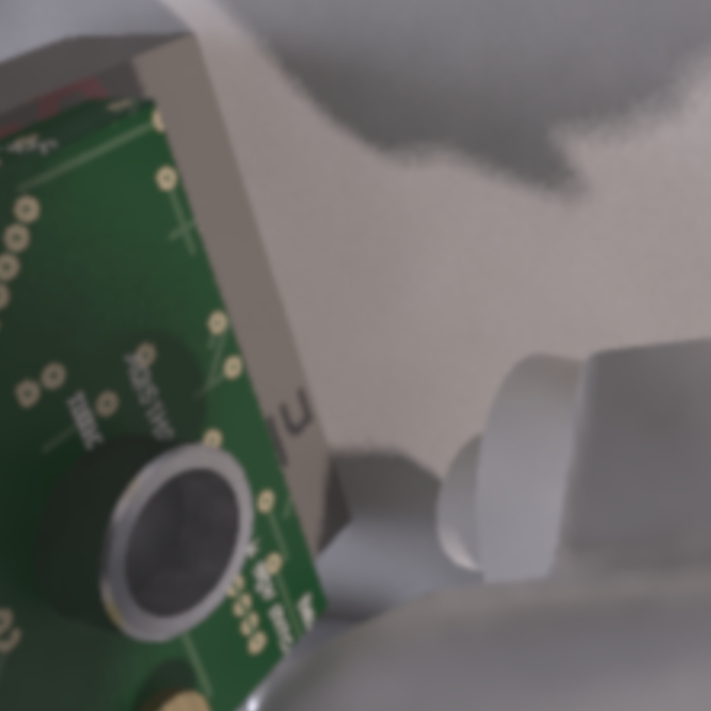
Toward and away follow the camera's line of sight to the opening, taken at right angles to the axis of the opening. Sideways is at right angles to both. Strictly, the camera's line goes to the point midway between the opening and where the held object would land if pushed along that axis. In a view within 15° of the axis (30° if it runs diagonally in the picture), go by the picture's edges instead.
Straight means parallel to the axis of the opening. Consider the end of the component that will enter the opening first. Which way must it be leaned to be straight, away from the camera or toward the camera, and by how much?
Toward the camera, 4°

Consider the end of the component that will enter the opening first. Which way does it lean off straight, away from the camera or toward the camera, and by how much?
Away from the camera, 4°

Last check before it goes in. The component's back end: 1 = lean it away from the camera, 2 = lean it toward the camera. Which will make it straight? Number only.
1

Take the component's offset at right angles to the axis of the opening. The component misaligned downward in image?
No

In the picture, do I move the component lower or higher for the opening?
Move it lower in the picture.

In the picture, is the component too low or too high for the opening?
It's too high in the picture.

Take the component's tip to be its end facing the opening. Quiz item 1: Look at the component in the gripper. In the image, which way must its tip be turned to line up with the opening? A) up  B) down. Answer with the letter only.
B

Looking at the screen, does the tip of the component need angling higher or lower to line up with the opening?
Lower

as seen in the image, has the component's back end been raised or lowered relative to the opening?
it's been lowered.

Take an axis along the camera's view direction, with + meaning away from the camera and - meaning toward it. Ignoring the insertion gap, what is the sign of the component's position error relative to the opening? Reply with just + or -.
+

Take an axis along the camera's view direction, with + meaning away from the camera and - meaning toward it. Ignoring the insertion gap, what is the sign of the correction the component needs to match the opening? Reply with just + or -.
-

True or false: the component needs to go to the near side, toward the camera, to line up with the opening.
True
